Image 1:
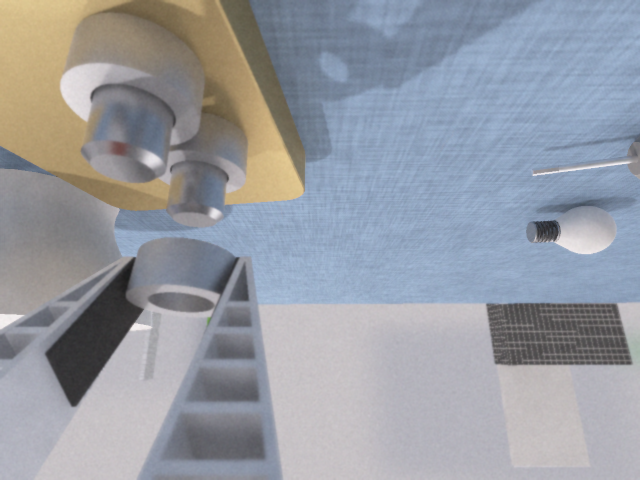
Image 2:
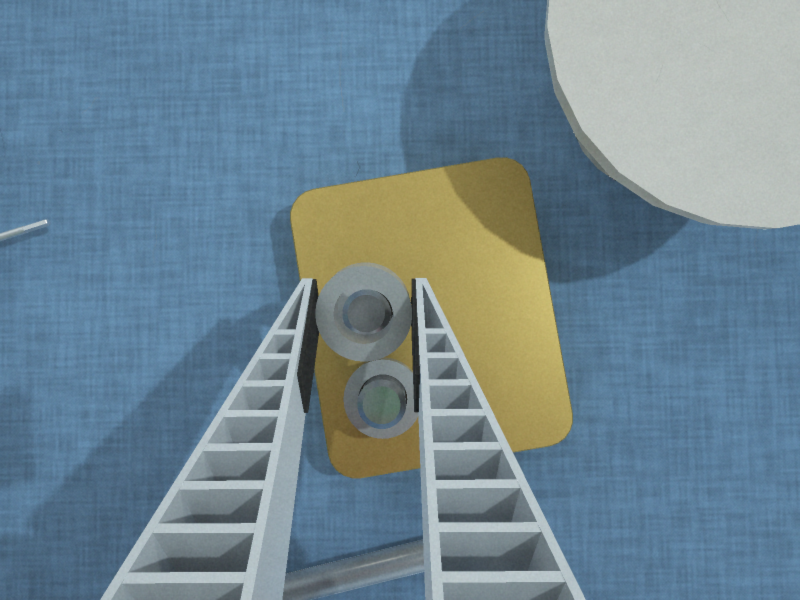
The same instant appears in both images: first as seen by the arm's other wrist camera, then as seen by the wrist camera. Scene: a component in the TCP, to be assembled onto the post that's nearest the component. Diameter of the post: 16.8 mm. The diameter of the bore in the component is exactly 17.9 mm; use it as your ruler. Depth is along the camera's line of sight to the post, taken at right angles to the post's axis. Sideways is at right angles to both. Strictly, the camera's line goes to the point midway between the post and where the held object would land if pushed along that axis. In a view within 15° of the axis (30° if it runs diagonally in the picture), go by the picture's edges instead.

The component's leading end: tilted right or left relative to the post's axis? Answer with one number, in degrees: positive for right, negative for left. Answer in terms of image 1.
4.2

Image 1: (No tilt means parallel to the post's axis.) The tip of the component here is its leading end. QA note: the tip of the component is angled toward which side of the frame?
Right

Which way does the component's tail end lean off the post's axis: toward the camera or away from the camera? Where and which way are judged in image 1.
toward

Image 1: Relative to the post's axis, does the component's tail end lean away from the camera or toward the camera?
toward

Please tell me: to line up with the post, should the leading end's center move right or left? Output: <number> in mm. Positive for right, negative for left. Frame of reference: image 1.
-0.1

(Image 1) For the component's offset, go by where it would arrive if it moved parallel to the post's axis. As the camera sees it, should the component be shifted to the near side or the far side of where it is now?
the near side

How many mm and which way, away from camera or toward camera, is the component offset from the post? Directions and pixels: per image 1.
1.9 mm away from the camera.
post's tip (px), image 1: (194, 220)
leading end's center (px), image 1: (190, 259)
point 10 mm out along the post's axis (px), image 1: (191, 251)
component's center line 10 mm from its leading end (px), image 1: (184, 291)
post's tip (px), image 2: (366, 313)
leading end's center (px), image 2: (366, 307)
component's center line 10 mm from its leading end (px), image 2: (364, 312)
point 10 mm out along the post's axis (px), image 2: (364, 312)
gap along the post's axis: 12.1 mm
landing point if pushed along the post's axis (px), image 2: (367, 308)
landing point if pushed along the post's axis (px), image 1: (195, 222)
